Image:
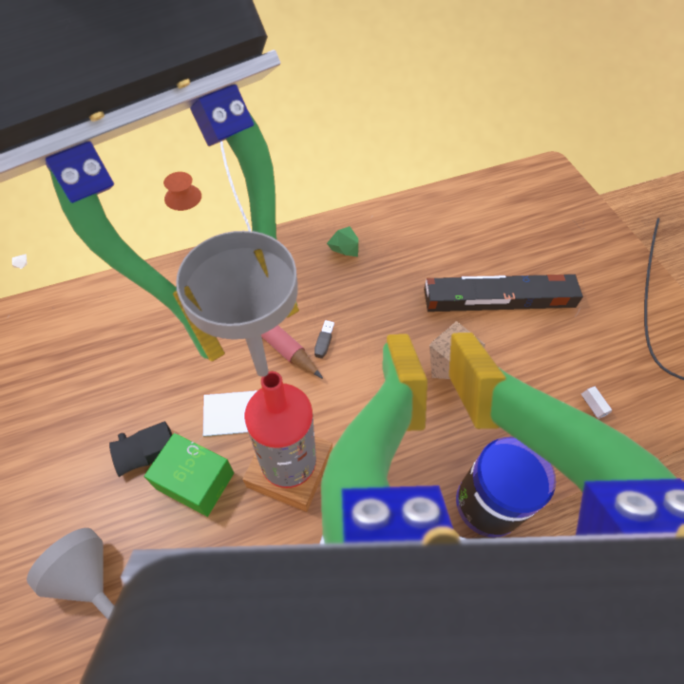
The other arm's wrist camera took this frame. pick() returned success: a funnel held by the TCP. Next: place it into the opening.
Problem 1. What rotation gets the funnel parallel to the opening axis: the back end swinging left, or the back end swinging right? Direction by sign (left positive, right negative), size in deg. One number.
-1
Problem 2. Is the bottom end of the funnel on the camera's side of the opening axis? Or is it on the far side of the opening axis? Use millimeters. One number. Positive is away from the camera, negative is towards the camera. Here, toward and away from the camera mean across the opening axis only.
+1
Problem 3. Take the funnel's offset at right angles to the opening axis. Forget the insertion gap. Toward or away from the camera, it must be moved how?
Toward the camera
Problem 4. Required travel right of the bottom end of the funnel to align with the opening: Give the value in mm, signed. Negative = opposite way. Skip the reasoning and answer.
+4
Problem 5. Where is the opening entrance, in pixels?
(271, 380)
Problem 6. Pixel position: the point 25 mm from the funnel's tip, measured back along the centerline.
(256, 347)
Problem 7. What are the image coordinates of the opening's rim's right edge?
(279, 378)
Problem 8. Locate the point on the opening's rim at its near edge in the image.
(273, 387)
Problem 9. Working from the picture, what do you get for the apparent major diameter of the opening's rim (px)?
17
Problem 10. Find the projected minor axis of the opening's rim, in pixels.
15
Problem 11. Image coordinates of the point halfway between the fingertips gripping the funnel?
(251, 333)
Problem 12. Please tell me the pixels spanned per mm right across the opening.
1.9
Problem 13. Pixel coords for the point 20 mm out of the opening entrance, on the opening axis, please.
(267, 362)
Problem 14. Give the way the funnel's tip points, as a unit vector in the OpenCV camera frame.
[0.00, 0.51, 0.86]
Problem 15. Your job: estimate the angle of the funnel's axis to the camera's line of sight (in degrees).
29
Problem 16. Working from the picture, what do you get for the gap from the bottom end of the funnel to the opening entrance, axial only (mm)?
9
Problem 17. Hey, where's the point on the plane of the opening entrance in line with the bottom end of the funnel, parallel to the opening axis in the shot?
(264, 379)
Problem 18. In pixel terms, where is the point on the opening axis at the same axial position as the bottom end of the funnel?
(269, 371)
